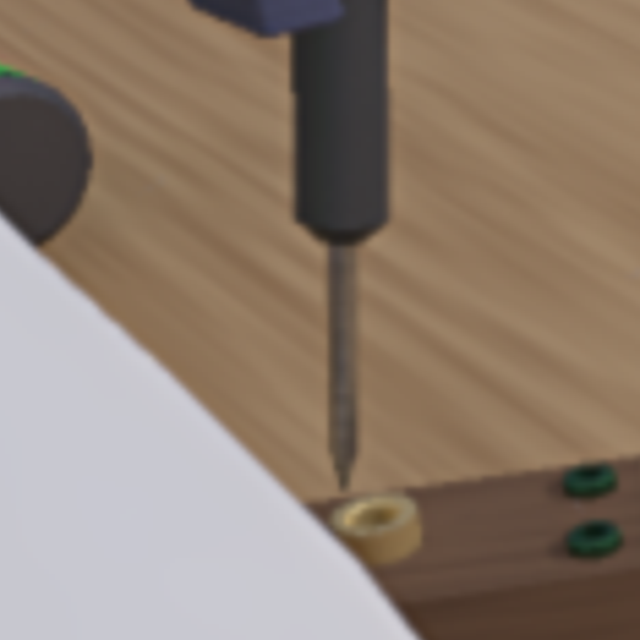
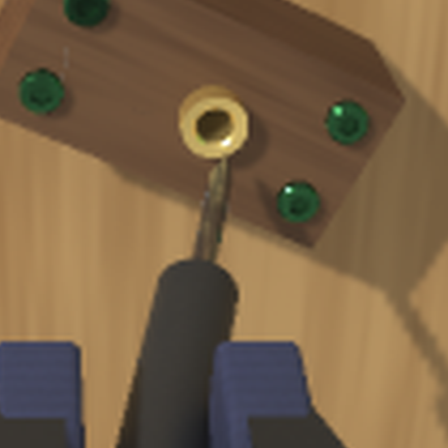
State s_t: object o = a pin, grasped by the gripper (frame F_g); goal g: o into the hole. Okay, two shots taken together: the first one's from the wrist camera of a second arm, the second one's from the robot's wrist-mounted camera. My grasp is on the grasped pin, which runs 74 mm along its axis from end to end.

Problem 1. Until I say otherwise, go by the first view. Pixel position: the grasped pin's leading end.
(343, 492)

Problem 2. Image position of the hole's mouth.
(373, 514)

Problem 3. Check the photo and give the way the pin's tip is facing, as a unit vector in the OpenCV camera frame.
[-0.07, 0.95, 0.30]

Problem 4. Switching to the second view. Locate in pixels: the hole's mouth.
(215, 127)

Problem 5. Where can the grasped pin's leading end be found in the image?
(225, 159)

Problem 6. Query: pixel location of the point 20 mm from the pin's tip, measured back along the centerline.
(204, 256)

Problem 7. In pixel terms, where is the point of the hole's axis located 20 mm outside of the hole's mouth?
(237, 209)

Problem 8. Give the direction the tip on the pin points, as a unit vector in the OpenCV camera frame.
[0.22, -0.63, 0.75]

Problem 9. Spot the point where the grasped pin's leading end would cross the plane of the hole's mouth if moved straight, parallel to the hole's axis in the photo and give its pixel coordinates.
(223, 154)

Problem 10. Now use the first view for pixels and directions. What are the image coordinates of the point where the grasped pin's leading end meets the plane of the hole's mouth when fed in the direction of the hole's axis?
(346, 505)

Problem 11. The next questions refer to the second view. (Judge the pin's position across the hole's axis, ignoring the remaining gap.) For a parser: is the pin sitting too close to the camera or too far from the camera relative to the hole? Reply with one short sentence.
It is too far from the camera.

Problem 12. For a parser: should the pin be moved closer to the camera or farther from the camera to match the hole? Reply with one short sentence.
It should be moved closer to the camera.

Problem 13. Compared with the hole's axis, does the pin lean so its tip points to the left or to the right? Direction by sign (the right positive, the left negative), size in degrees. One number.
14

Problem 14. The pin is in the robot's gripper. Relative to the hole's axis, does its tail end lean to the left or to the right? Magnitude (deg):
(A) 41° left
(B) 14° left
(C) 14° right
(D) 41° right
B

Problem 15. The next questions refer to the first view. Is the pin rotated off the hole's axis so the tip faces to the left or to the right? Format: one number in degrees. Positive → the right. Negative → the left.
-11
